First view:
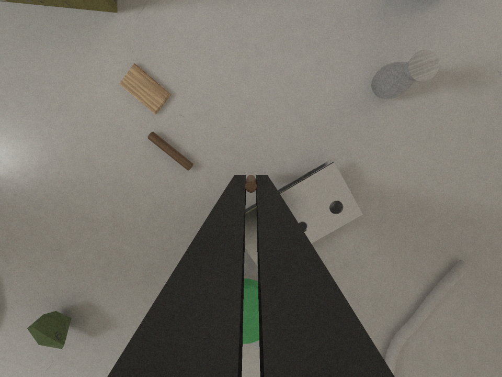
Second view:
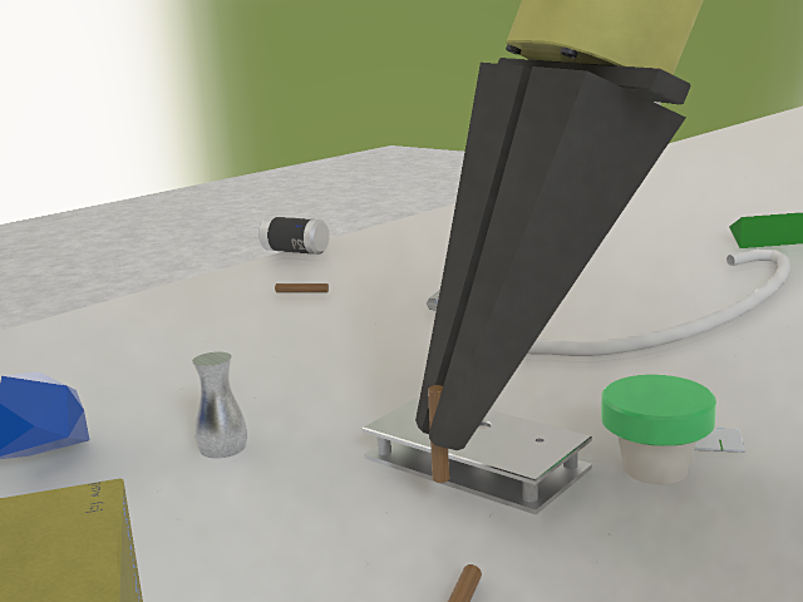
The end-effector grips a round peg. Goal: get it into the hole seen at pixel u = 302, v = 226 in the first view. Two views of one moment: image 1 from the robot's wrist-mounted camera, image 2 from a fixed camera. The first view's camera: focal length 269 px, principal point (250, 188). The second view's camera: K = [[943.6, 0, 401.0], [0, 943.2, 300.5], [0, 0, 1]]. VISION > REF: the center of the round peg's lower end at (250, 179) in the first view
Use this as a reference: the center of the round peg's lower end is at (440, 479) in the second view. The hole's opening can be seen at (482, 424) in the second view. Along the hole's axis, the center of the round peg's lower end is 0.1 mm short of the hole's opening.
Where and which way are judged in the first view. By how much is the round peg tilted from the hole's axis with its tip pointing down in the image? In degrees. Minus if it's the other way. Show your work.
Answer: Tip at (250, 179)
30 mm back along its center line: (250, 186)
If it were straight, that would be at (250, 186)
The difference has a component of 0.0 px up in the image
At about 2.02 px/mm, that's 0.0 / 2.02 = 0.0 mm
Its back end leans asin(0.0 / 30) = 0° that way
So: 0
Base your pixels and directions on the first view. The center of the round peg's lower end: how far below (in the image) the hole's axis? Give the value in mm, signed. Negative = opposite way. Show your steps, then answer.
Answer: Tip at (250, 179), hole at (302, 226)
Gap along the axis ≈ 0.1 mm
Pushed straight in, it lands at (250, 179)
Its miss has a component of 47.6 px up in the image
Scale that way ≈ 1.61 px/mm
Offset = 47.6 / 1.61 = 29.6 mm
So: -29.6
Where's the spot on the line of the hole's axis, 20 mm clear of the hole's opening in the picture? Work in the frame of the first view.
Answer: (309, 237)
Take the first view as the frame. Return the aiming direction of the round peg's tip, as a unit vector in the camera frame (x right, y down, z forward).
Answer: [0.00, -0.15, 0.99]
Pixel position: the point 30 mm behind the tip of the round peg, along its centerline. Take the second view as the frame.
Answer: (436, 393)
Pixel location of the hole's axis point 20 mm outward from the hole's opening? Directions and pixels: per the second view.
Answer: (481, 373)
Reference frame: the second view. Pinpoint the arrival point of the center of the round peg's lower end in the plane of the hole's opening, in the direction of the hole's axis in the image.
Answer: (441, 479)
